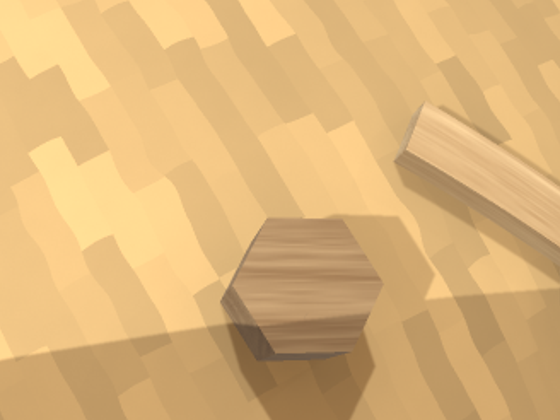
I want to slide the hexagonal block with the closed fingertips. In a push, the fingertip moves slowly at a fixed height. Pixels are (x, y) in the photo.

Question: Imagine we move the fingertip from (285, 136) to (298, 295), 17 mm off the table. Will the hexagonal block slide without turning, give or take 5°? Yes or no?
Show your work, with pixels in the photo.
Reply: In the photo, it goes mostly down.
The center of mass is at (298, 292).
The push's line passes through the center of mass.
Pushing down, through the center of mass, slides it with almost no turn.
Answer: Yes
